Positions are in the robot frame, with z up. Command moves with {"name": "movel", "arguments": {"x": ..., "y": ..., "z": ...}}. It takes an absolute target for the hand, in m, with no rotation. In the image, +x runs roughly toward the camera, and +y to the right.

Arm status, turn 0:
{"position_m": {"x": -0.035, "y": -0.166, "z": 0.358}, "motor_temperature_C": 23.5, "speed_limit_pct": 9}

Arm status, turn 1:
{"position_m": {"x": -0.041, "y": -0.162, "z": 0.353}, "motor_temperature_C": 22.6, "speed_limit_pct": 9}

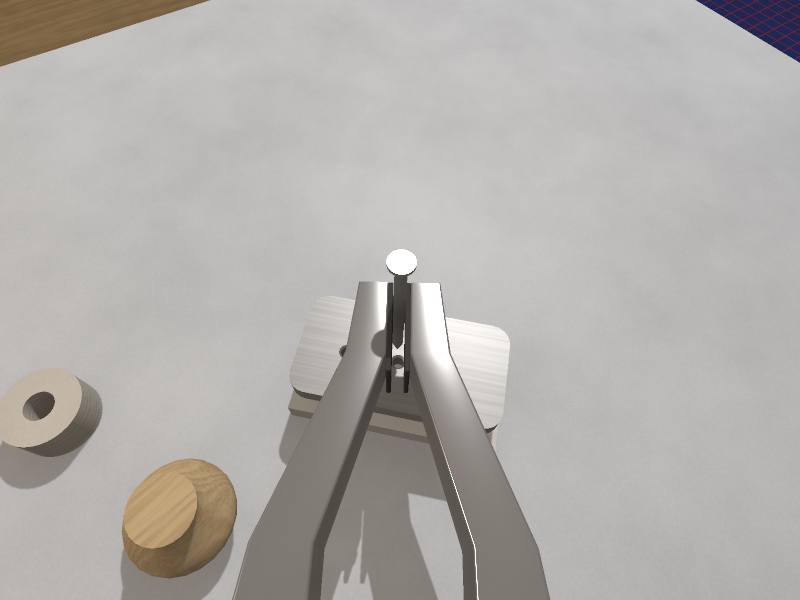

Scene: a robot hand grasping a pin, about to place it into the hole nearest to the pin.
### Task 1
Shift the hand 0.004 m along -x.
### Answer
{"name": "movel", "arguments": {"x": -0.045, "y": -0.162, "z": 0.353}}
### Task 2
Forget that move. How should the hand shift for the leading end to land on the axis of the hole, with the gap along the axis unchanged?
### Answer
{"name": "movel", "arguments": {"x": -0.038, "y": -0.161, "z": 0.353}}
